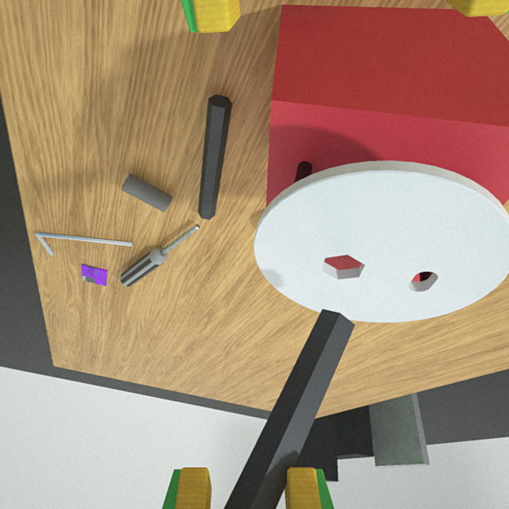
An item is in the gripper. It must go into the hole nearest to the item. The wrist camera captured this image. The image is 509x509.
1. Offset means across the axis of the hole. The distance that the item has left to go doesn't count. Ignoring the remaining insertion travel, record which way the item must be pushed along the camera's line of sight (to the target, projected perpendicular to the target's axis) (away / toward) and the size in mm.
Toward, 7.2 mm
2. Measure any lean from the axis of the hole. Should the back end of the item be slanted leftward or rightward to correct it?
It should be slanted rightward.
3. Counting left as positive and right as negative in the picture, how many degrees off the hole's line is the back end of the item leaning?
18°
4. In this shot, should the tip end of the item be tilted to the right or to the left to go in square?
It should be tilted to the left.
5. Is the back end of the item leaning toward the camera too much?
No
